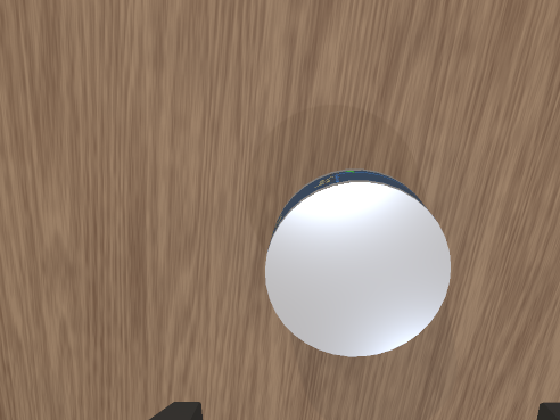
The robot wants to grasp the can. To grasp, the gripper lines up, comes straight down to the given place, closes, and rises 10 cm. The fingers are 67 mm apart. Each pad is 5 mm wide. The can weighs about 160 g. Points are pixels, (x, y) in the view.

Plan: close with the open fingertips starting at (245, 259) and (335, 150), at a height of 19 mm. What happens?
A finger catches its edge, and pushes it aside.
